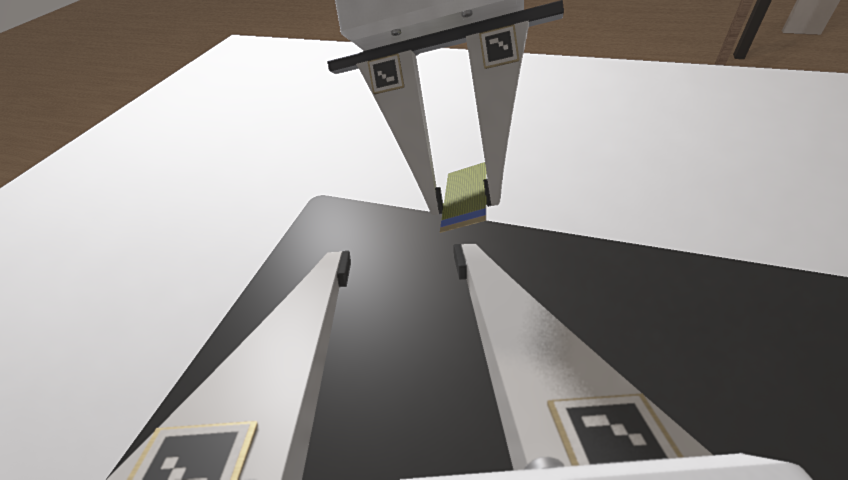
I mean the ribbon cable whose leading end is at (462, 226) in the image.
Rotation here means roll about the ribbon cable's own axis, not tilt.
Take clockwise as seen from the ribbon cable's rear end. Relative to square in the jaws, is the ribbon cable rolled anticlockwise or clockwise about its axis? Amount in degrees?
clockwise, 8 degrees

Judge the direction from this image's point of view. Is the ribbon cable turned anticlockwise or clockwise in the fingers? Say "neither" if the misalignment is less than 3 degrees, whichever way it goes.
anticlockwise

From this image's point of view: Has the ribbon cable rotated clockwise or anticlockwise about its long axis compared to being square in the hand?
anticlockwise

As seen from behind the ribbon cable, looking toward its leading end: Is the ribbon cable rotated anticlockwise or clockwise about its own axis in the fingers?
clockwise
